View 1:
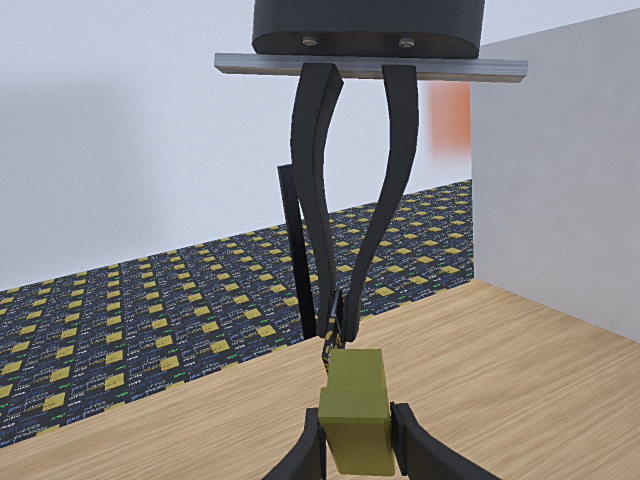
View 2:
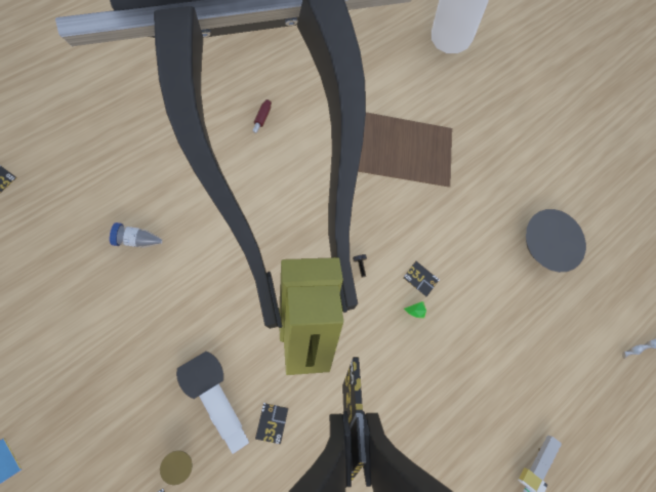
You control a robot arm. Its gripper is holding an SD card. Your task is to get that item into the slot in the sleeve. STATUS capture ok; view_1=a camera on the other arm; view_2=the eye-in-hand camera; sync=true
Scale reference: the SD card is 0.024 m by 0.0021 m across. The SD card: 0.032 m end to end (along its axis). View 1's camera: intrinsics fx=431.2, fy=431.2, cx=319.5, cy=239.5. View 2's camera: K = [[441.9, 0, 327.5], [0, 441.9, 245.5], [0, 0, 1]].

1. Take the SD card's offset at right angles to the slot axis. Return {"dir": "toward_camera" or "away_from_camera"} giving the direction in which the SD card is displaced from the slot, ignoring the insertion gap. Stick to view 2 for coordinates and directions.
{"dir": "away_from_camera"}
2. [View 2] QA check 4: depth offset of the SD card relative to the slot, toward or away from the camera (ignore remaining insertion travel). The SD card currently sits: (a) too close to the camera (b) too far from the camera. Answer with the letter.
b
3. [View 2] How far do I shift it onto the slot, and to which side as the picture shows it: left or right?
12.0 mm to the left
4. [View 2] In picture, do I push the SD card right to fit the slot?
No
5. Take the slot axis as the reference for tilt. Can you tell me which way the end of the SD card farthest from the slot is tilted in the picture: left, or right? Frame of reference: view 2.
Left
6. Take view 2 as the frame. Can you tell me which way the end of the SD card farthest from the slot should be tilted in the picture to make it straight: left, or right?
Right
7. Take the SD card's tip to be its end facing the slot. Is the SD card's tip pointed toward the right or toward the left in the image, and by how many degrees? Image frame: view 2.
Toward the right, 6°
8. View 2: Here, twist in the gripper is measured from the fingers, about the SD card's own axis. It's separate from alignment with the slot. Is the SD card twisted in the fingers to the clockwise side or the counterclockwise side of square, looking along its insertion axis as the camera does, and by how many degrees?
the clockwise side, 8 degrees
